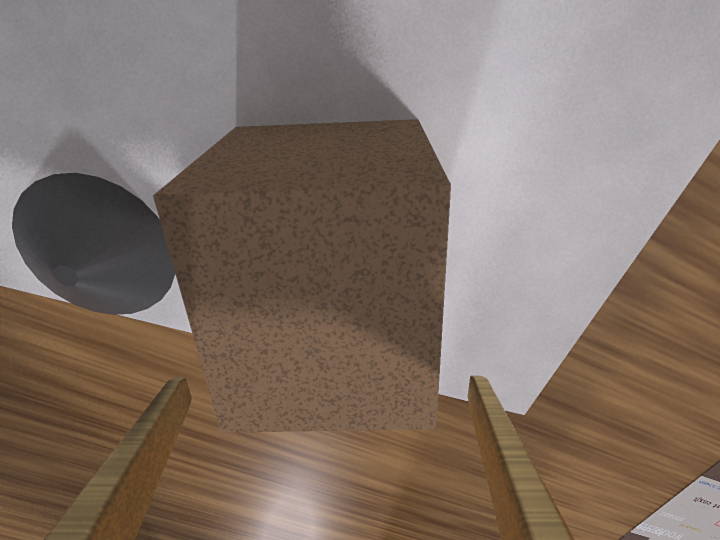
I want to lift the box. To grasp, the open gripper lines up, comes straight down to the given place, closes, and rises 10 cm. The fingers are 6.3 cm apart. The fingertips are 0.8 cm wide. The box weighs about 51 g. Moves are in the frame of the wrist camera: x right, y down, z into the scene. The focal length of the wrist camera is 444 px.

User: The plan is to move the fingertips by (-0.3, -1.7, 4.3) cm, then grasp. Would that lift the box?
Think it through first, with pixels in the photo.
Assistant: Open fingertips: (231, 301) and (426, 299)
Their height above the table: 1.7 cm
Way in: clear.
The fingers overlap it by 4.2 cm from their tips.
Width at the pads: 5.4 cm
Once gripped, the pads press on it head-on.
Weight: about 51 g
Center of mass: (327, 264), 2.1 cm horizontally from the middle of where it's gripped
The pads can hold that.
Answer: Yes.

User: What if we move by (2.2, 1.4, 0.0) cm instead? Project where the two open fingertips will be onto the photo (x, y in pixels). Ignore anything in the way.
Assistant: (288, 449) and (569, 448)

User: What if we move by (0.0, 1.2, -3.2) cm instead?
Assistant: (108, 523) and (521, 523)
